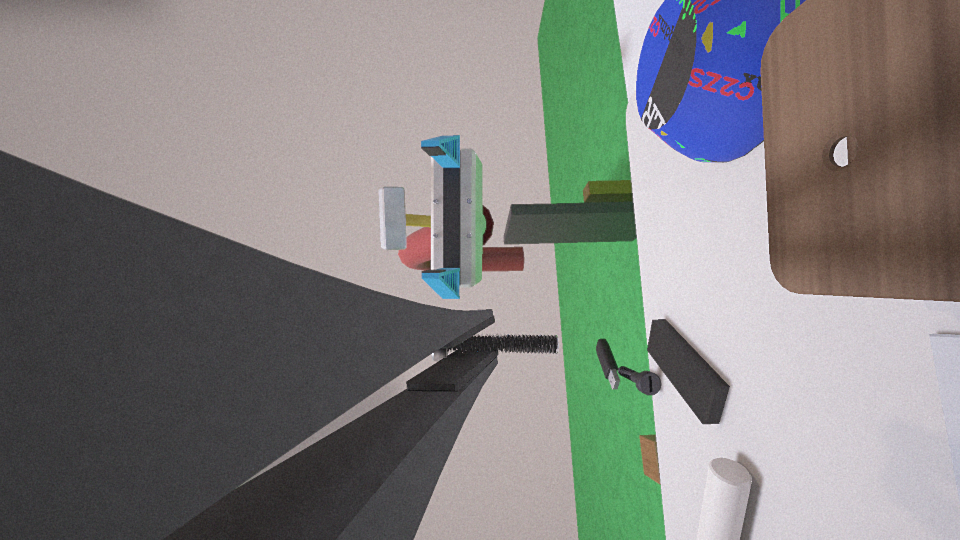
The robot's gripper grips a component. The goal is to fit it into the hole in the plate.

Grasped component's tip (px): (556, 344)
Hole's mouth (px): (839, 151)
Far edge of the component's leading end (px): (554, 342)
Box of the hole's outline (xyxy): [825, 136, 853, 166]
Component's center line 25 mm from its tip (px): (474, 342)
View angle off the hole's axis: 46°
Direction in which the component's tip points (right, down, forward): [1.00, 0.03, 0.02]
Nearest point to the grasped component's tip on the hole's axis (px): (590, 156)
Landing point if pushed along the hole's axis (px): (728, 338)
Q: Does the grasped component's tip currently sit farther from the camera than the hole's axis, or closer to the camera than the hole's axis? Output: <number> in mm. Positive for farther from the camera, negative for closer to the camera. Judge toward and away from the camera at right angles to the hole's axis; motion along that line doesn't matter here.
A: 37.3
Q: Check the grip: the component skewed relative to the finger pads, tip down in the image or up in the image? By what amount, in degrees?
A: Down, 7°
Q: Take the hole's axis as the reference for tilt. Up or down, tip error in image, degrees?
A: Down 3°
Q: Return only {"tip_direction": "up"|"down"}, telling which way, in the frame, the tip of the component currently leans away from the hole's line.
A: {"tip_direction": "down"}
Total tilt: 3°
